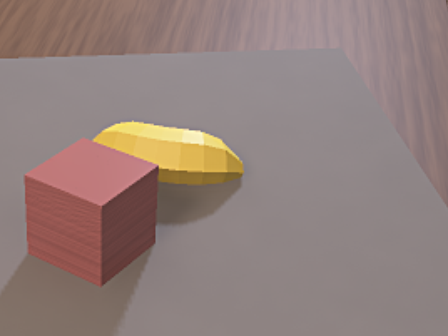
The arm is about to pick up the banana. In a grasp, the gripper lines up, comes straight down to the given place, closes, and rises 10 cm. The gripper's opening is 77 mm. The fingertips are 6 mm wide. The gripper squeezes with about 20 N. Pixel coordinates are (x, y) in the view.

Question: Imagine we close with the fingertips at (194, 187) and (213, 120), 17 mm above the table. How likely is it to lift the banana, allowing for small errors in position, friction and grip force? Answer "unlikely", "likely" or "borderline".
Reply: borderline
